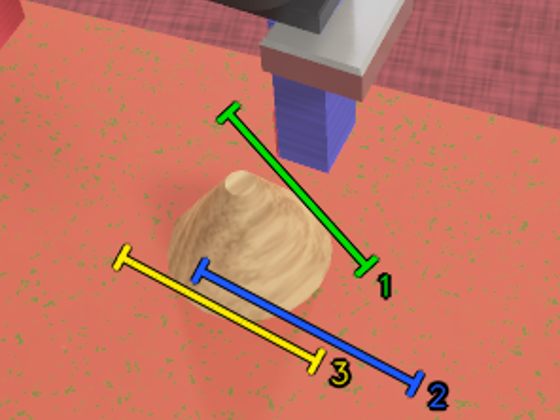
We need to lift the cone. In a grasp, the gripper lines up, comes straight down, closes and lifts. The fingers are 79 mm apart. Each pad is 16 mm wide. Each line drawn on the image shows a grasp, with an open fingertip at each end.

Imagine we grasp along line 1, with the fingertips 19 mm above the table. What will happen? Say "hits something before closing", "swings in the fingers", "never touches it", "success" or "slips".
slips
